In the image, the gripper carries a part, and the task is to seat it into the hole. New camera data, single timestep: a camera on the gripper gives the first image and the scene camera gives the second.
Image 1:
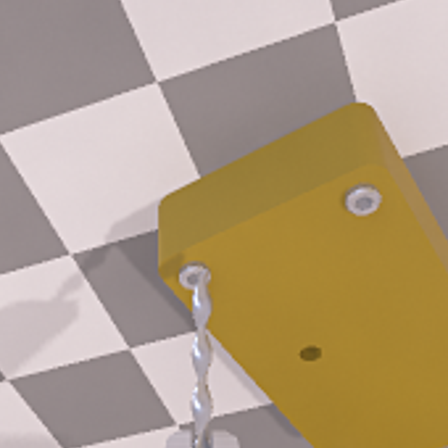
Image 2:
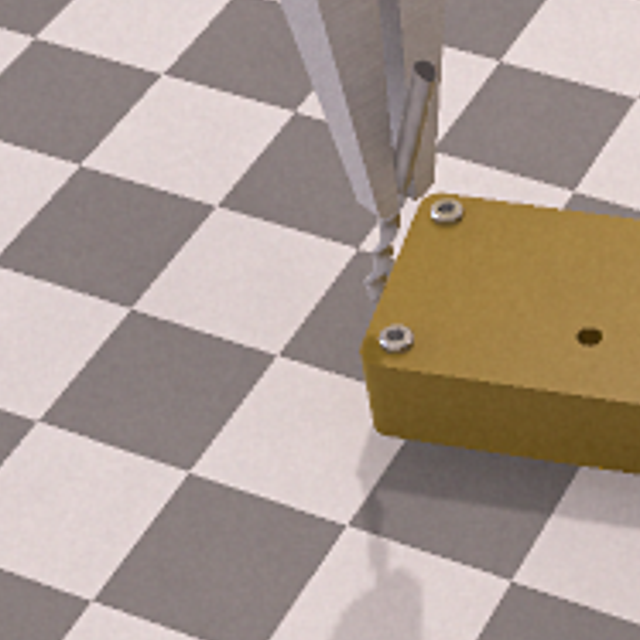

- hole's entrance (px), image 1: (310, 353)
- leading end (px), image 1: (202, 273)
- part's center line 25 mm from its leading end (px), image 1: (202, 423)
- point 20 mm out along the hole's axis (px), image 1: (322, 440)
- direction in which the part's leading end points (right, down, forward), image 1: [0.02, -0.95, 0.31]
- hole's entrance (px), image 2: (589, 337)
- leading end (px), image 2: (372, 293)
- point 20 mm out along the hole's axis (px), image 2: (585, 239)
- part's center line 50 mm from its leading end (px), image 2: (417, 102)
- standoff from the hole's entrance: 6.1 mm
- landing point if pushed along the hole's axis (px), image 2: (377, 321)
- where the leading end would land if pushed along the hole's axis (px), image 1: (201, 247)
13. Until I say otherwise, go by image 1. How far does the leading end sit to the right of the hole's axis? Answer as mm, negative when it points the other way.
-17.4
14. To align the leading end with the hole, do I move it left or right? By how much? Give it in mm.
right, 17.4 mm
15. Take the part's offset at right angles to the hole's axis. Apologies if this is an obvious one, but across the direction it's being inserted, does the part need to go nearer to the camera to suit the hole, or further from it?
further
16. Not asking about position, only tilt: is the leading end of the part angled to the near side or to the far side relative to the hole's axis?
near side
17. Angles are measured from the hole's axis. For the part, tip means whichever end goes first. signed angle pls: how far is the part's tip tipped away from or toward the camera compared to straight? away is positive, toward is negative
-22°
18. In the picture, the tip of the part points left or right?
right
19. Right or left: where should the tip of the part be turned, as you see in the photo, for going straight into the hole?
left
